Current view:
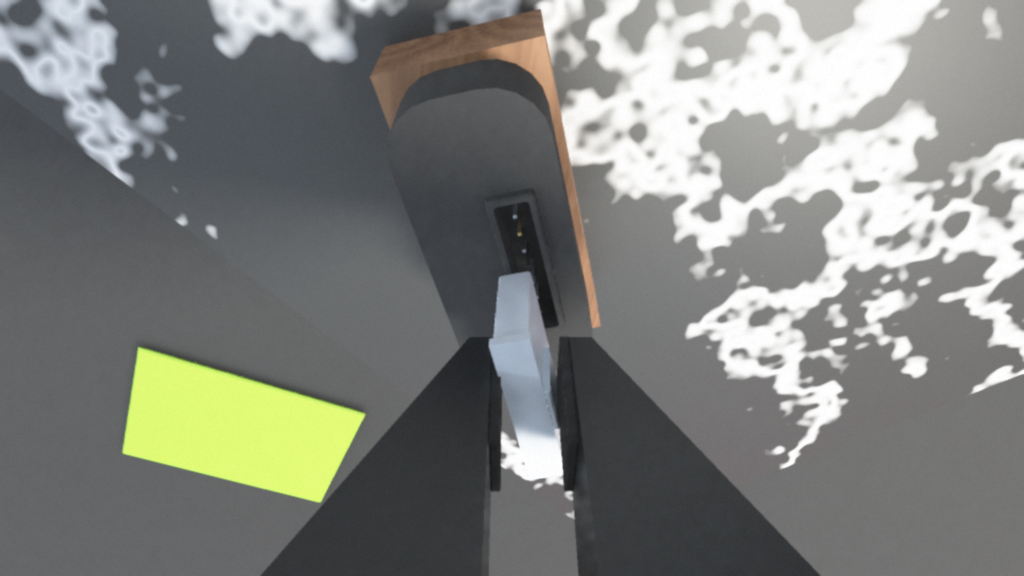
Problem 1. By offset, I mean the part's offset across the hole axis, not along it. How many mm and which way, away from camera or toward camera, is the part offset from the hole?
16 mm away from the camera.
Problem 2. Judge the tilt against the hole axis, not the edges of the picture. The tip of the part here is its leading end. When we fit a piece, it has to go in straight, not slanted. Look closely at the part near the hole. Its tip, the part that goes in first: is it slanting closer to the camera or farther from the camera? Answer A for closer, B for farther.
B
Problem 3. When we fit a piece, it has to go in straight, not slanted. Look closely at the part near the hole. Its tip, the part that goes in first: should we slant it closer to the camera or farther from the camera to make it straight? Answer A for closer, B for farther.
A
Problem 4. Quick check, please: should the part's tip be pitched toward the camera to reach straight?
Yes
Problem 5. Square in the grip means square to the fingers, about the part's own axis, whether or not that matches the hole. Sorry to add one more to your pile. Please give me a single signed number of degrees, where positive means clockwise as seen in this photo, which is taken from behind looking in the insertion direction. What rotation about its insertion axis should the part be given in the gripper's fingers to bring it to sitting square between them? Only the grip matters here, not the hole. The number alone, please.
13
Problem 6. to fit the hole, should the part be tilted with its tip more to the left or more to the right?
left
